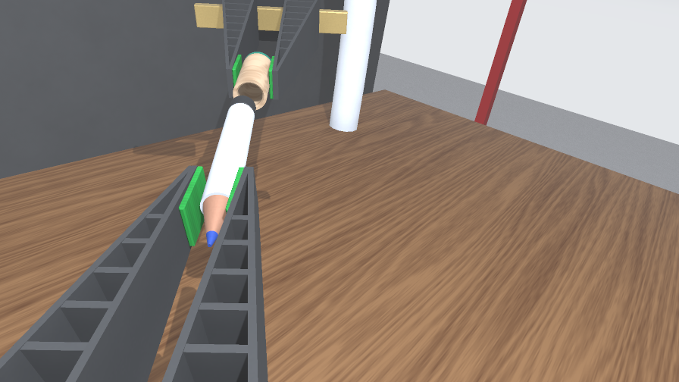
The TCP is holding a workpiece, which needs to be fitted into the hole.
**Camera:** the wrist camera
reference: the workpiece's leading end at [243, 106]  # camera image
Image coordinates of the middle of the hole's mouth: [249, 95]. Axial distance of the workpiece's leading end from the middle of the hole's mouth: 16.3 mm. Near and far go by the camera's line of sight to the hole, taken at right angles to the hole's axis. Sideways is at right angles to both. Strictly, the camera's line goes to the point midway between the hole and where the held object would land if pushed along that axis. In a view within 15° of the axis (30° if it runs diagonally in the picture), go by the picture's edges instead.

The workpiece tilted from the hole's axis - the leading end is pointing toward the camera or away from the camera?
away
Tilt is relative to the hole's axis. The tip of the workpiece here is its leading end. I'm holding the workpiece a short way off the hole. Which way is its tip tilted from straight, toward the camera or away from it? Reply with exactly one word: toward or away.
away
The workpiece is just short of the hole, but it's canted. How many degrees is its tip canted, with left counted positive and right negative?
+2°
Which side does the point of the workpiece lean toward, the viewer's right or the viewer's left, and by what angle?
The viewer's left, 2°
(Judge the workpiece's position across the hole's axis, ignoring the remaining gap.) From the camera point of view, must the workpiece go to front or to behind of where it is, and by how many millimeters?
To behind, 2.3 mm
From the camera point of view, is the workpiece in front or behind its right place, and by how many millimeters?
In front, 2.3 mm
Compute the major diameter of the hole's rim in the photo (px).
26
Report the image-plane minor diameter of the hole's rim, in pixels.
22
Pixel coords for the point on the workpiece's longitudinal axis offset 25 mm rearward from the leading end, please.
[236, 134]
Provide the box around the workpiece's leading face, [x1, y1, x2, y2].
[232, 96, 253, 115]
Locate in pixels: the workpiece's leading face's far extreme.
[240, 115]
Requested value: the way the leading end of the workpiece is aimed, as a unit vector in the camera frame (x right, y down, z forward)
[-0.08, -0.57, 0.82]
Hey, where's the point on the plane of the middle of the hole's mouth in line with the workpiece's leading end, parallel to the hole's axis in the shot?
[248, 89]
